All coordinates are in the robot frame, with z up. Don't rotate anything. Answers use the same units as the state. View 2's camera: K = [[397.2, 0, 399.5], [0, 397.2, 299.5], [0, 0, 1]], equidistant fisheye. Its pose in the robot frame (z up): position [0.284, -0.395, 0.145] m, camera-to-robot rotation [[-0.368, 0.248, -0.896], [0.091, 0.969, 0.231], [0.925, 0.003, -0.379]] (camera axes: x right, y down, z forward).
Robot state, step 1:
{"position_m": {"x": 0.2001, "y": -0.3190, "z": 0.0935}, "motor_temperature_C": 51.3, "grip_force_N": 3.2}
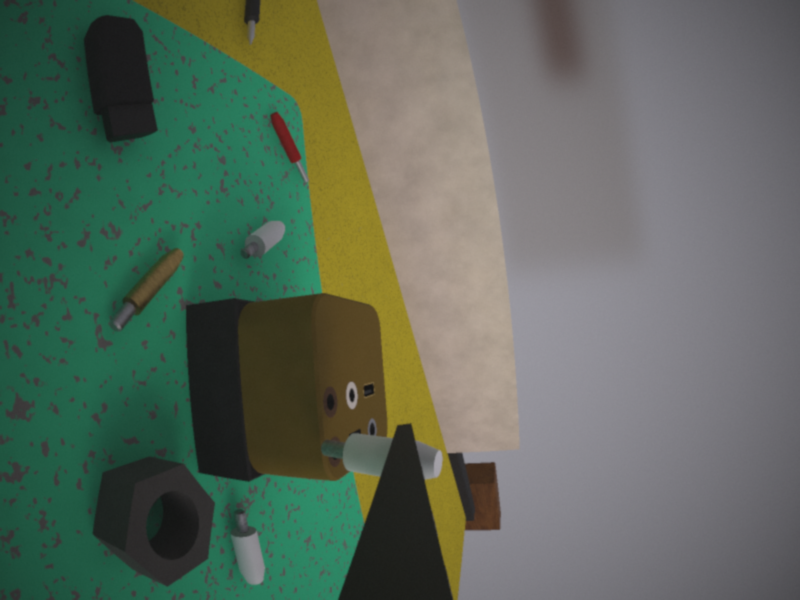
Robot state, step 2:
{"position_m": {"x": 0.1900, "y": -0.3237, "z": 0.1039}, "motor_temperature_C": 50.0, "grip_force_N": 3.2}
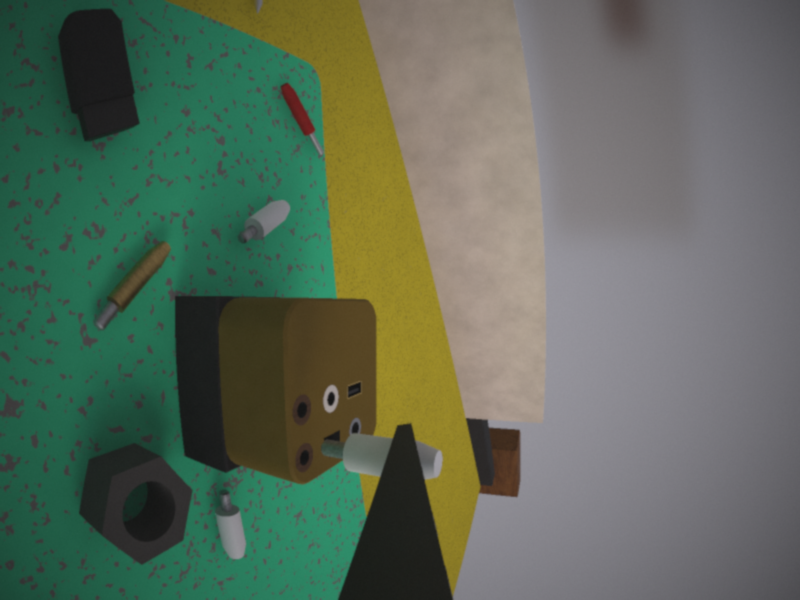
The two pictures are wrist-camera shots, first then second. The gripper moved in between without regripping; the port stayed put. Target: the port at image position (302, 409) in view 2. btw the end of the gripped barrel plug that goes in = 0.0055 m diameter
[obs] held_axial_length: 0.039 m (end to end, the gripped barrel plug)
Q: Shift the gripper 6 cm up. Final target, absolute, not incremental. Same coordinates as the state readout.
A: {"x": 0.1900, "y": -0.3237, "z": 0.1639}
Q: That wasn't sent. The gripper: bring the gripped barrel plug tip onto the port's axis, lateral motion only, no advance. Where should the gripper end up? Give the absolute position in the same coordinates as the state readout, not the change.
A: {"x": 0.1823, "y": -0.3319, "z": 0.1039}
